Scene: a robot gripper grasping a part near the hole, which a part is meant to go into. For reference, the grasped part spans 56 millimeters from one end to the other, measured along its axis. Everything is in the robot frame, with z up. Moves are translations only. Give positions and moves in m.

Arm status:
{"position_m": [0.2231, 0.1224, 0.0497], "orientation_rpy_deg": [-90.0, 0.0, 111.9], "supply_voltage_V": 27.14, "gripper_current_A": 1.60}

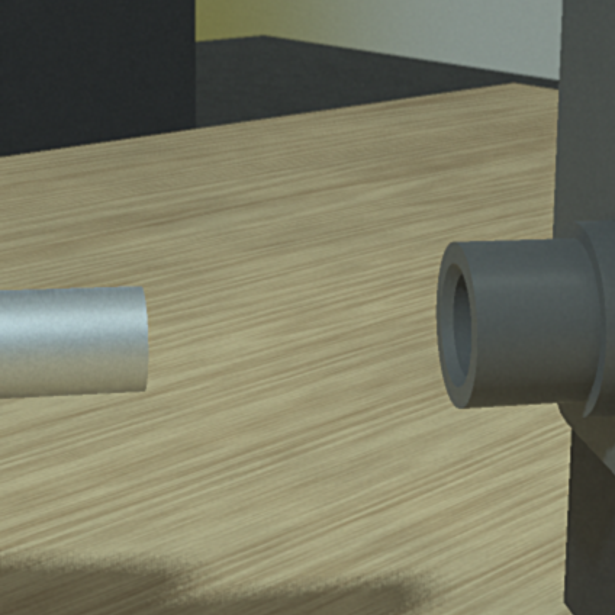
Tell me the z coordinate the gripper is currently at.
0.0497 m

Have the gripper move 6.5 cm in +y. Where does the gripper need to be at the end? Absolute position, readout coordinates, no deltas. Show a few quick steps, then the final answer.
Now at [0.2231, 0.1224, 0.0497]
Move by [0.0000, 0.0650, 0.0000]
x: 0.2231 + 0.0000 = 0.2231
y: 0.1224 + 0.0650 = 0.1874
z: 0.0497 + 0.0000 = 0.0497
=> [0.2231, 0.1874, 0.0497]
